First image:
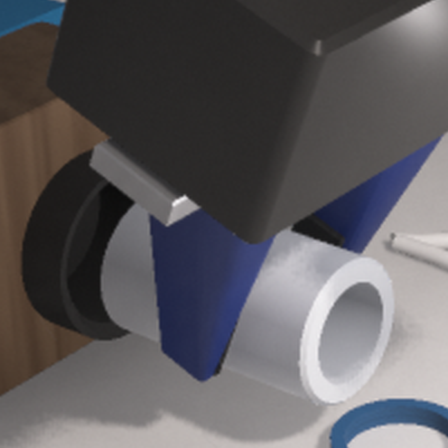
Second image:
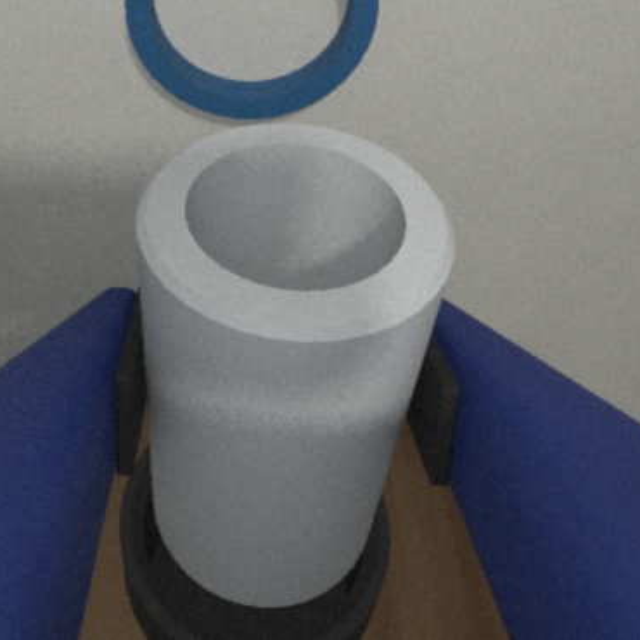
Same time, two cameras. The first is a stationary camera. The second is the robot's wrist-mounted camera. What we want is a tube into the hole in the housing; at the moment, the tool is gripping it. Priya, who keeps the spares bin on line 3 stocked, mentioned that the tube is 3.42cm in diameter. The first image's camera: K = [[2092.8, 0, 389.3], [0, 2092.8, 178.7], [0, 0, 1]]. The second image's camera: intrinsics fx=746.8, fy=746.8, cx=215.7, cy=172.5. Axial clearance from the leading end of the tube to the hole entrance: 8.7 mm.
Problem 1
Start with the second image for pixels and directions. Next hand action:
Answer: It's lined up and straight, so push it straight in.
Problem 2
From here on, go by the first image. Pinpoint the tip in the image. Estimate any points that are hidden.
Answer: (151, 260)
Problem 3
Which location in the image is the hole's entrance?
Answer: (126, 251)
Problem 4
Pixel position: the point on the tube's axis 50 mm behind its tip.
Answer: (318, 321)
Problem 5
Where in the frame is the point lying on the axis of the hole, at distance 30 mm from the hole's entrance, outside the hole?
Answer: (222, 285)
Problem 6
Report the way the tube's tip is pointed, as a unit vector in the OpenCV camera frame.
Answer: [-0.81, -0.25, 0.53]
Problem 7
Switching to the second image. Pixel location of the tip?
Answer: (262, 490)
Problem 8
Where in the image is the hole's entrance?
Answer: (254, 514)
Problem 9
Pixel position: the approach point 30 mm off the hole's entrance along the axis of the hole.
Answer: (264, 409)
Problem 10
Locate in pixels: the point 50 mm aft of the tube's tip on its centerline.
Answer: (287, 268)
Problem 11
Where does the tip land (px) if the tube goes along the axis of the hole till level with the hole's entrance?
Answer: (259, 517)
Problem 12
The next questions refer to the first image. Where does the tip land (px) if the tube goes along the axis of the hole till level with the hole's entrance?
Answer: (123, 250)
